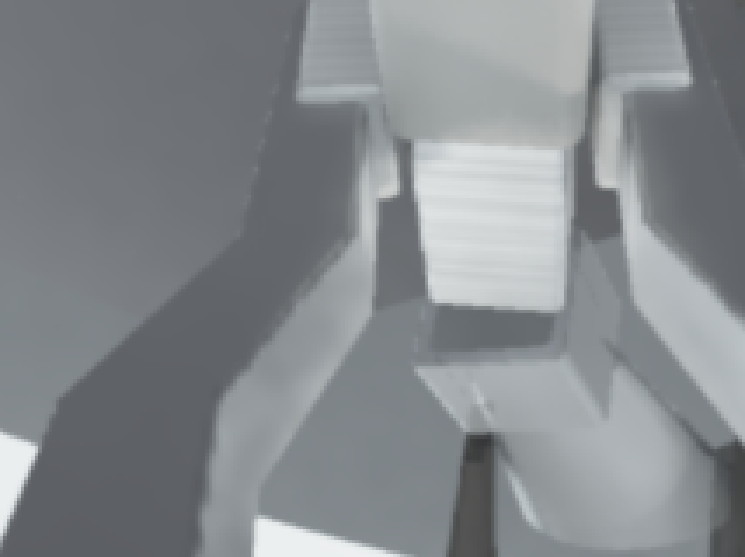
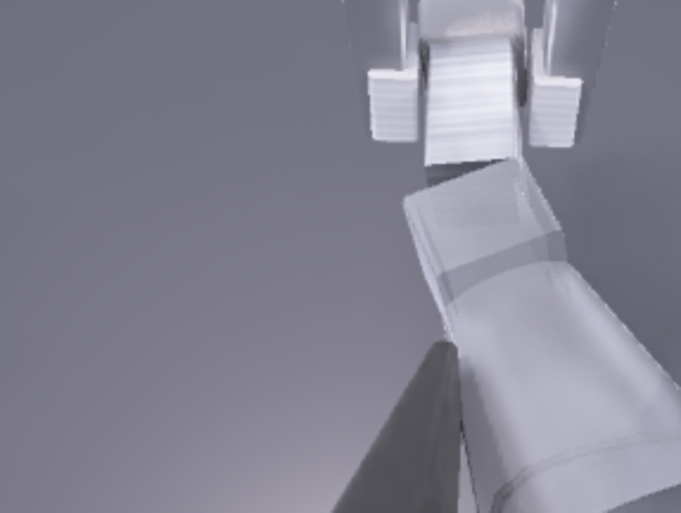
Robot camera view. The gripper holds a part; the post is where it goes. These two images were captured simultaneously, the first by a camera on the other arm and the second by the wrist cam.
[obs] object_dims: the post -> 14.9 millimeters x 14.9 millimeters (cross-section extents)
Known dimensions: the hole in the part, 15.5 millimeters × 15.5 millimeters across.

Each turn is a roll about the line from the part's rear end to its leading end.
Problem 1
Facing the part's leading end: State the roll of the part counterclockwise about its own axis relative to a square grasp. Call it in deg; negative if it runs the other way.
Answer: -6
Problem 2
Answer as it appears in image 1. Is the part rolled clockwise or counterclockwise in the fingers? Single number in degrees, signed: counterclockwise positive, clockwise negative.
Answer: -6
